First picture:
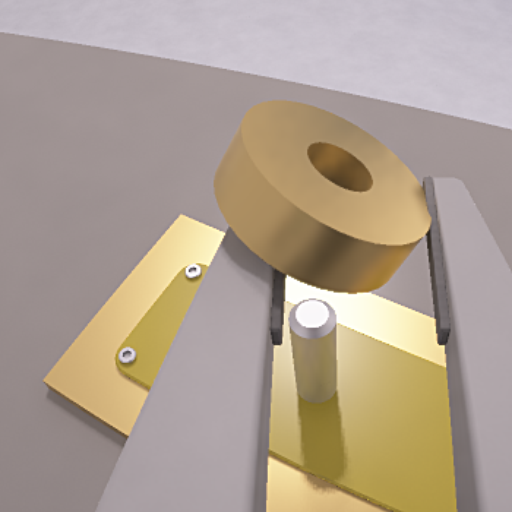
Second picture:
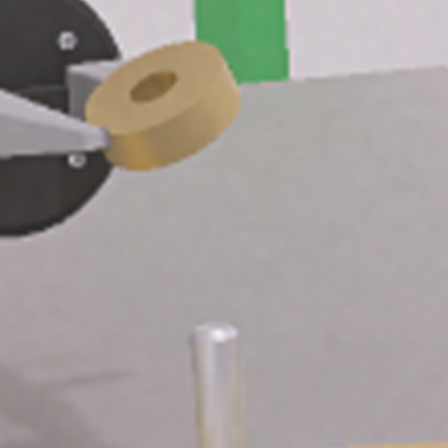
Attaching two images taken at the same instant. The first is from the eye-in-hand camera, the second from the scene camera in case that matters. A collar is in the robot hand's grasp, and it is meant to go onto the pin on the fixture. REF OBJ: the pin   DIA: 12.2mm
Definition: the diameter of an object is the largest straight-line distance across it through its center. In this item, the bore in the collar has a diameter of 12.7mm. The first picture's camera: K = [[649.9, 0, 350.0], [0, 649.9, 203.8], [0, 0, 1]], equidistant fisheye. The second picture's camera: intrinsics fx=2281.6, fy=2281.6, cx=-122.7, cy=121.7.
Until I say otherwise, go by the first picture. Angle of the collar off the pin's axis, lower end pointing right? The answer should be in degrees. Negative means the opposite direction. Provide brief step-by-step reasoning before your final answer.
Lower end at x=308, y=216
10 mm back along its center line: x=335, y=174
If it were straight, that would be at x=306, y=176
The difference has a component of 29.1 px right
At about 5.92 px/mm, that's 29.1 / 5.92 = 4.9 mm
Its top leans asin(4.9 / 10) = 29° that way, so its lower end points left
Answer: -29
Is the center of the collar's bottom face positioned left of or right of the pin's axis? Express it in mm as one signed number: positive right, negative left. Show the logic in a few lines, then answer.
Lower end at x=308, y=216, pin at x=312, y=313
Gap along the axis ≈ 49.6 mm
Pushed straight on, it lands at x=315, y=354
Its miss has a component of 1.3 px right
Scale that way ≈ 4.1 px/mm
Offset = 1.3 / 4.1 = 0.3 mm
Answer: 0.3
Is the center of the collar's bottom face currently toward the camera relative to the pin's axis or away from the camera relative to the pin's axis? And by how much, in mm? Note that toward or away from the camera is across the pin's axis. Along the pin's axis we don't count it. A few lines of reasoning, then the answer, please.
The first picture: lower end at x=308, y=216, pin at x=312, y=313
The second picture: lower end at x=172, y=124, pin at x=213, y=327
Let g be the gap along the axis, d the offset away from the first picture's camera, and s the offset to the right in the first picture
s ≈ 0.3 mm
In the first picture it looks 17.4 mm out along the axis: 0.55 g + 0.84 d = 17.4
In the second picture it looks 50.5 mm out along the axis: 0.98 g - 0.18 d - 0.11 s = 50.5
Solving: g = 49.4 mm, d = -11.6 mm
Answer: Toward, 11.6 mm
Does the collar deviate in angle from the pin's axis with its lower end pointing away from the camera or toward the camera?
Toward
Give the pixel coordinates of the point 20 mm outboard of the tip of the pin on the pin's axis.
x=309, y=265
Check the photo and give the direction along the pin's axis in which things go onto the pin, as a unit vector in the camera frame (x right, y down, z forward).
[-0.02, 0.68, 0.73]
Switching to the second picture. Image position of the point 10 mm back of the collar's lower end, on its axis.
x=156, y=92
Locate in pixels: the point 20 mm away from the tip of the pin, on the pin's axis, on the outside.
x=207, y=246
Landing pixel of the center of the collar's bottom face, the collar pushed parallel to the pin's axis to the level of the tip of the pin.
x=187, y=320
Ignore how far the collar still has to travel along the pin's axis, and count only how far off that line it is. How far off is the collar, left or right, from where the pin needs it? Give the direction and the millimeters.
6.4 mm left
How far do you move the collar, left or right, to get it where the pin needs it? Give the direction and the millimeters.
6.4 mm right
